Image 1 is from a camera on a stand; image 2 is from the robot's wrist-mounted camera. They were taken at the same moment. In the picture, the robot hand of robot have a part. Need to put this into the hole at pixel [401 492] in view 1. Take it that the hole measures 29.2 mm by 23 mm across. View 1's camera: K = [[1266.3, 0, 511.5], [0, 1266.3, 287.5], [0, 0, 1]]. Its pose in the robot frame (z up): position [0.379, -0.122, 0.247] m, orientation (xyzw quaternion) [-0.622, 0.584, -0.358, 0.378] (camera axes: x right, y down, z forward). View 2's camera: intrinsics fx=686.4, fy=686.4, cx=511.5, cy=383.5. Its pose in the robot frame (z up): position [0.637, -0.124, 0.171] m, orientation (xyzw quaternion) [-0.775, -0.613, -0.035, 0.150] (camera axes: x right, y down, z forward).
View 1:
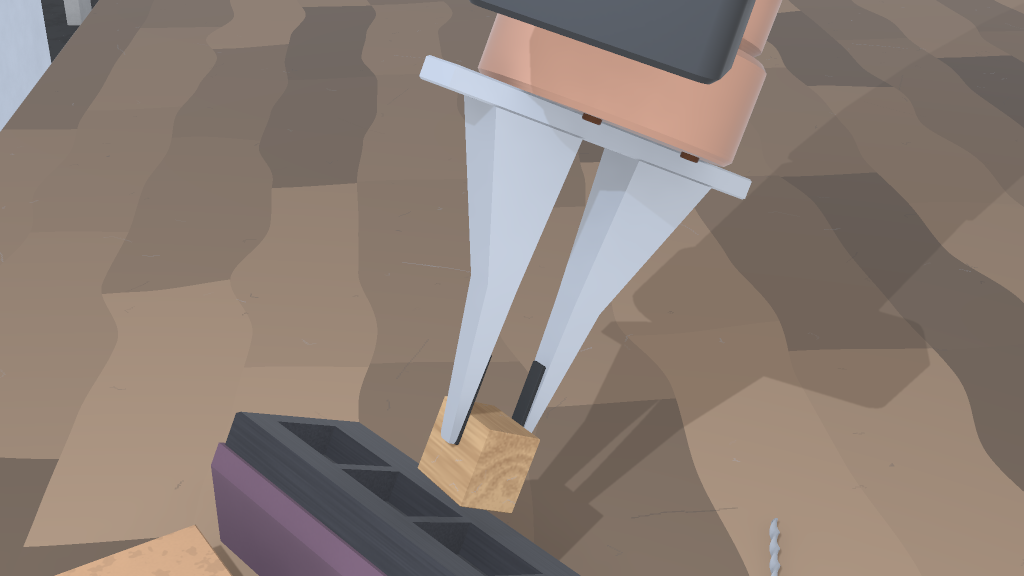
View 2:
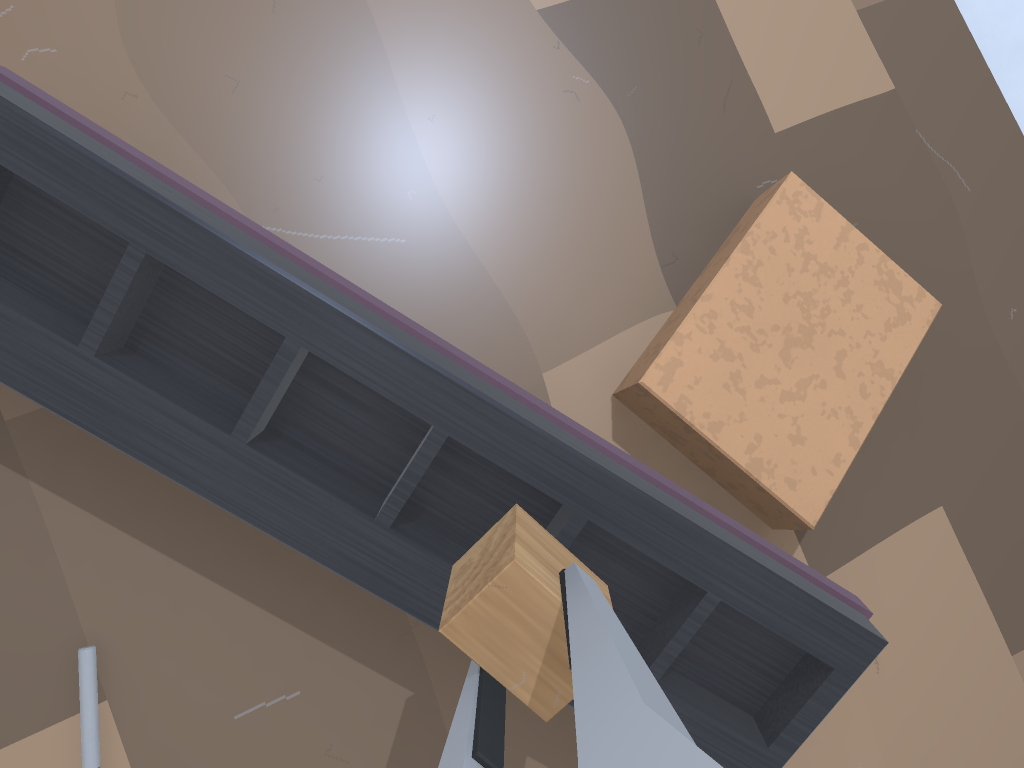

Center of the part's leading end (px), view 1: [463, 491]
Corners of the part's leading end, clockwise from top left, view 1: [417, 468], [467, 476], [511, 514], [460, 506]
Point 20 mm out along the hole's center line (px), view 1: [425, 427]
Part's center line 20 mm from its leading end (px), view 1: [490, 423]
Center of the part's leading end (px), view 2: [530, 574]
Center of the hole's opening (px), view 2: [616, 600]
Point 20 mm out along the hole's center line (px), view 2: [631, 659]
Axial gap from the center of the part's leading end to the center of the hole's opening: 10.9 mm
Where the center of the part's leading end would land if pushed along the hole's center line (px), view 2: [529, 548]
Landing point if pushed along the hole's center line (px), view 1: [449, 527]
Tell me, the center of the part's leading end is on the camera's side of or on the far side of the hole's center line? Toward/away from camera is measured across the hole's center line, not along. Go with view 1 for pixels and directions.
Camera's side
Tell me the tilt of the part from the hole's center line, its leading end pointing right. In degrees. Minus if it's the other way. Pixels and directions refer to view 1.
0
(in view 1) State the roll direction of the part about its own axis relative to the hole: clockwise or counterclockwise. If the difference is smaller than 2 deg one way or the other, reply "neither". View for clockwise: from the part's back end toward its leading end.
Clockwise
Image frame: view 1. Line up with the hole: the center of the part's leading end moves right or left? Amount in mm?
Left, 15.8 mm
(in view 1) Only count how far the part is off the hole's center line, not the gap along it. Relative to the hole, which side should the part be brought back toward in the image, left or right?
Left
